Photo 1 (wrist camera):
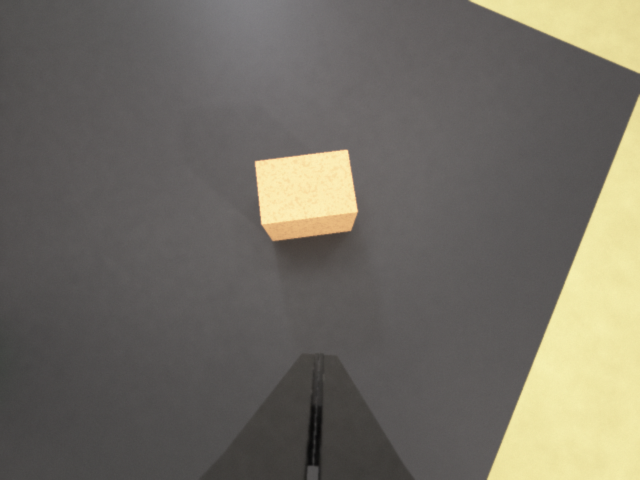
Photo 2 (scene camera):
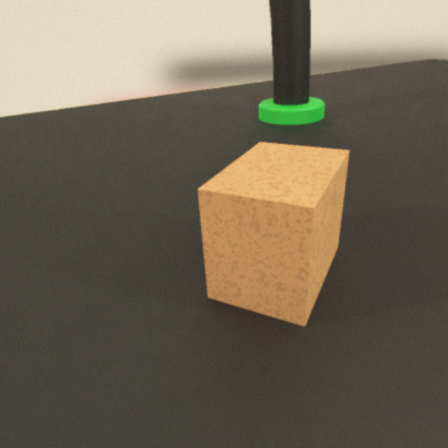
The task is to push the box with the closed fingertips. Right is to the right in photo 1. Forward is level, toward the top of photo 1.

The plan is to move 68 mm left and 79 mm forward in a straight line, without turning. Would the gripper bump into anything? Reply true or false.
false
